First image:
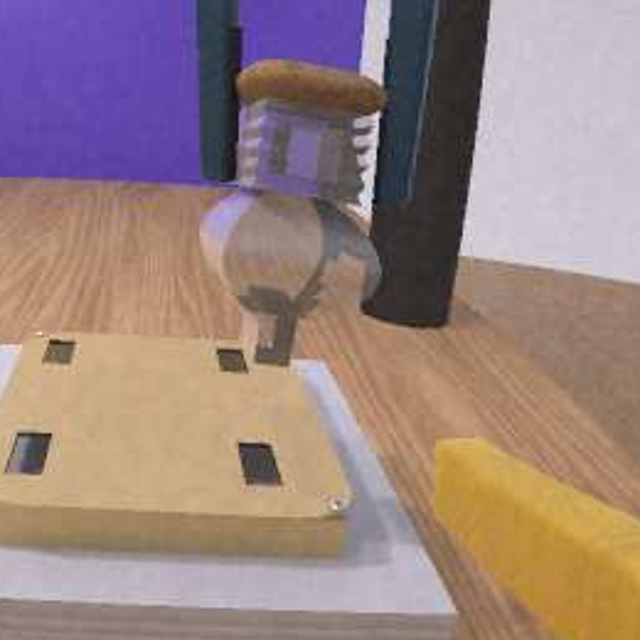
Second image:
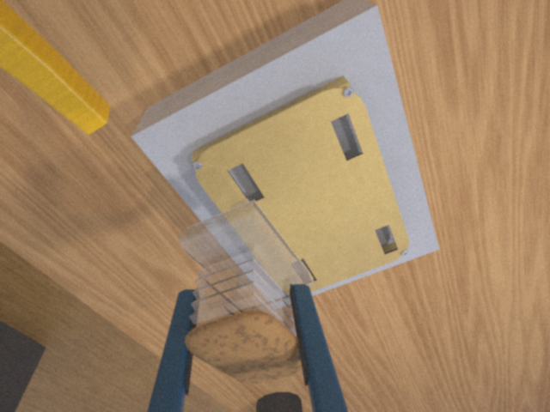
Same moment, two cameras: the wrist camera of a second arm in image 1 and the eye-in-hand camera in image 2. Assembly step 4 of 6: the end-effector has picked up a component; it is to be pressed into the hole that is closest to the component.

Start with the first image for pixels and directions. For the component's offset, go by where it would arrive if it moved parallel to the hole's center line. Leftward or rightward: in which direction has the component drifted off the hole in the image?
Leftward

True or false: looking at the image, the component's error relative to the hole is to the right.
False

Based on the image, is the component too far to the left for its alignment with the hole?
Yes

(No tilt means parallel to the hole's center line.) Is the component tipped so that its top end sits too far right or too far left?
right

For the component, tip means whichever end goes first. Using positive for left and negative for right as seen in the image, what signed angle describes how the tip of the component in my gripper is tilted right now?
3°

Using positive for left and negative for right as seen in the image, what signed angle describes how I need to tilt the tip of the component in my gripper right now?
-3°

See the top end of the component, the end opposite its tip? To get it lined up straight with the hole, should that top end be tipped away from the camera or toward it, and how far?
Toward the camera, 7 degrees.

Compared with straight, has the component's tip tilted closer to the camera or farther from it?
Closer to the camera.
